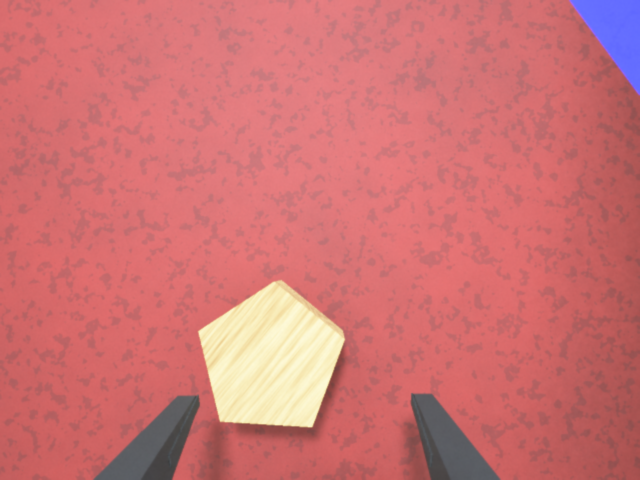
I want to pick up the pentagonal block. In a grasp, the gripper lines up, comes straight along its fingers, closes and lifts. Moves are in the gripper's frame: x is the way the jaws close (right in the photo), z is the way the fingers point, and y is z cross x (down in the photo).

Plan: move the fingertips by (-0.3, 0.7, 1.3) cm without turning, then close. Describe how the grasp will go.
It's held firmly, and lifts cleanly.

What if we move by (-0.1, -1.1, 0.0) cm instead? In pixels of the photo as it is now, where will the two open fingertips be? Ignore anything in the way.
(194, 375) and (410, 373)

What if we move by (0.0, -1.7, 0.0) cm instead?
(194, 361) and (412, 359)

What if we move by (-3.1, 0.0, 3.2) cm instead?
(153, 354) and (328, 353)

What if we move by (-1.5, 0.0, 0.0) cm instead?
(159, 400) and (370, 398)
